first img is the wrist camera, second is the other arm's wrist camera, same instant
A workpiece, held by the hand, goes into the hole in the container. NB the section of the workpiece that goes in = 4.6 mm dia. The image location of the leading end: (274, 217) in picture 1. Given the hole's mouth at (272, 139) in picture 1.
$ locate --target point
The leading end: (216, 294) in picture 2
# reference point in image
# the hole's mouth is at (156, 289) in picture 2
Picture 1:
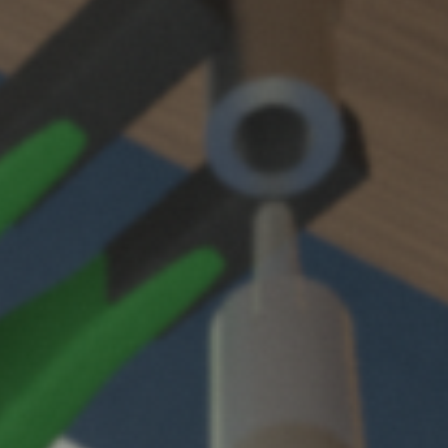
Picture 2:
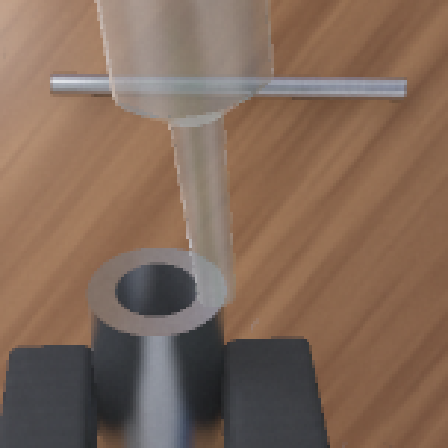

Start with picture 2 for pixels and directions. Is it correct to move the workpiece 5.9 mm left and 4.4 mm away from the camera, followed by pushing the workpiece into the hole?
No. Tilt the workpiece's tail end 7 deg right and 5 deg toward the camera, pivoting on its leading end. Then make that move, and push it straight in.

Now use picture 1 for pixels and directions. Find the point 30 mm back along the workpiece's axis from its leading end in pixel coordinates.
(284, 389)

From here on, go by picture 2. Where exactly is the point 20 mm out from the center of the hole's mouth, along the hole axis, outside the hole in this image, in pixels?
(151, 111)

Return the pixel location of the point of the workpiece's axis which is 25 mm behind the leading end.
(186, 38)

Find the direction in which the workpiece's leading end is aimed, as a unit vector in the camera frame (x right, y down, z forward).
[0.18, 0.74, 0.65]

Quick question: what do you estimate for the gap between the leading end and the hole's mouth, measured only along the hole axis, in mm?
2.9 mm

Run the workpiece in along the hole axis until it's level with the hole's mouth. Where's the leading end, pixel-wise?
(216, 318)

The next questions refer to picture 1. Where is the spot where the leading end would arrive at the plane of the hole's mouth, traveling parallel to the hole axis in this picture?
(274, 199)

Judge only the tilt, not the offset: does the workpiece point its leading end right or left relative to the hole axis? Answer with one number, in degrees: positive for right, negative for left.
0
